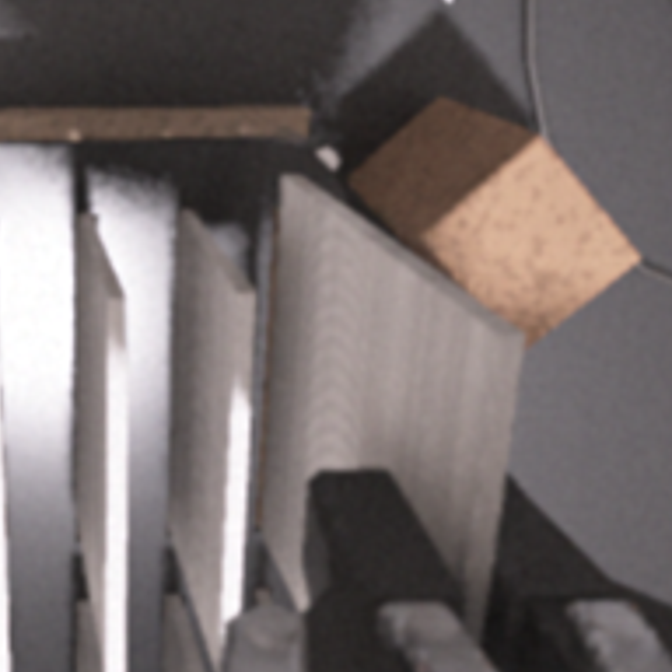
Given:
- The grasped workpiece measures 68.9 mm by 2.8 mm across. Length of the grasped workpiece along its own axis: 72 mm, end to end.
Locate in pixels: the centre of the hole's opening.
(274, 378)
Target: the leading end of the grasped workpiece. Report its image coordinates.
(278, 363)
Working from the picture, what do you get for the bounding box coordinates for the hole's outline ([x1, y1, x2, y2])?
[254, 207, 297, 532]
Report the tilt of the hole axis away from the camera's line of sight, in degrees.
30°
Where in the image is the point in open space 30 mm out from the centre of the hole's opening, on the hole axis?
(325, 452)
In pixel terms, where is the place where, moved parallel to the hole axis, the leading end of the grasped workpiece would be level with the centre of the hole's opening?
(251, 325)
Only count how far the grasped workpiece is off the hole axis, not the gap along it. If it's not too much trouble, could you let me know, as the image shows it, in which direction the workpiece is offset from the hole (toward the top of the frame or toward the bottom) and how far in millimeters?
Toward the top of the frame, 11.7 mm
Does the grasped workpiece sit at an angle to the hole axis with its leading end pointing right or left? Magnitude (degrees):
0°
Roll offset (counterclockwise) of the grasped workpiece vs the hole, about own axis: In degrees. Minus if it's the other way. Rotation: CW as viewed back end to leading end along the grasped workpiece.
0
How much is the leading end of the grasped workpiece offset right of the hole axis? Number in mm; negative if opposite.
-5.5
